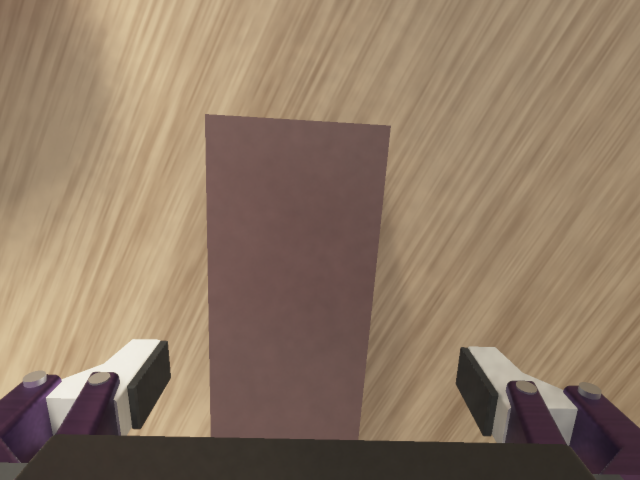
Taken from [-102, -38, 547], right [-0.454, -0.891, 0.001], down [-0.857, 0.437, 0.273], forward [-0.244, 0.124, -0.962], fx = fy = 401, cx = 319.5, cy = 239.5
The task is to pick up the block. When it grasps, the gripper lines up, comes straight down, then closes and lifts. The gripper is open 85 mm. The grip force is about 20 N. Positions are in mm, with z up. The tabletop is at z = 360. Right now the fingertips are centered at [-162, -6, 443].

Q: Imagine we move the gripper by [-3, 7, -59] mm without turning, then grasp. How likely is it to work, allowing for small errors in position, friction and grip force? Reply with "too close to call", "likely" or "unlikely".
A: likely

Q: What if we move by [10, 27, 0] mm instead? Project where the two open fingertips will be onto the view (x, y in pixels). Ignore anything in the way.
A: [73, 368] and [359, 374]

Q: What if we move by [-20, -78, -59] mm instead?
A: [401, 244] and [599, 249]

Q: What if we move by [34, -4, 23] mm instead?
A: [62, 286] and [453, 295]

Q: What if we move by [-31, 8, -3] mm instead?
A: [206, 439] and [468, 444]

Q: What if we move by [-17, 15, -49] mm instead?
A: [203, 341] and [402, 345]

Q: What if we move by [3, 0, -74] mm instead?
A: [223, 266] and [403, 270]

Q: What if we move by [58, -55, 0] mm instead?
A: [233, 82] and [581, 91]

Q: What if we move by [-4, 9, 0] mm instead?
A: [153, 381] and [435, 387]
